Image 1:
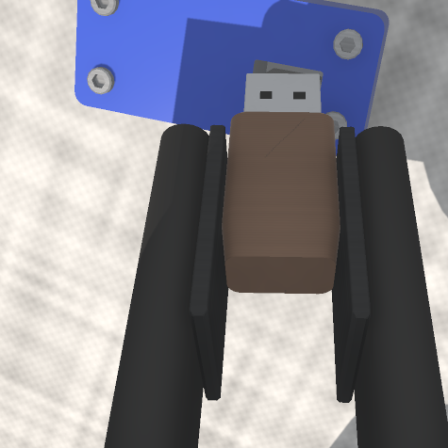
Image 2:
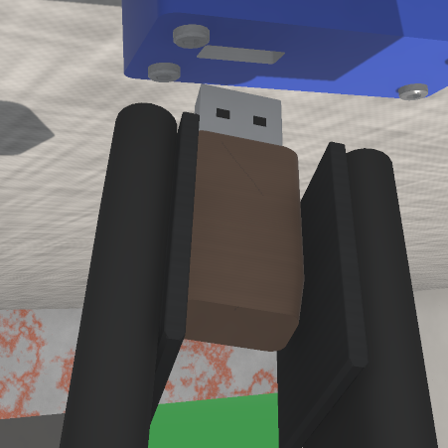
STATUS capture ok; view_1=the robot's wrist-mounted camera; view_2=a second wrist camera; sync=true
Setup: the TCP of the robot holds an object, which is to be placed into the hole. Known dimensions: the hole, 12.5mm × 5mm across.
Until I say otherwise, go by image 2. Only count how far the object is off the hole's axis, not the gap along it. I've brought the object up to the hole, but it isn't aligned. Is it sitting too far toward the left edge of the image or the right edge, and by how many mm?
The left edge, 0.8 mm
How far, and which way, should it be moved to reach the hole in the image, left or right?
0.8 mm right
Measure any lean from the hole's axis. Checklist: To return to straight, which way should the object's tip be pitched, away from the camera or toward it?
The tip should be pitched 32° toward the camera.
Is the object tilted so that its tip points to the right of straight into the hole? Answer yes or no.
yes
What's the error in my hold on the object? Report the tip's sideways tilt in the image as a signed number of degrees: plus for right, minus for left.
2°
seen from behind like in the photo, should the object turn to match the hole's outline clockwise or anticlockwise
clockwise
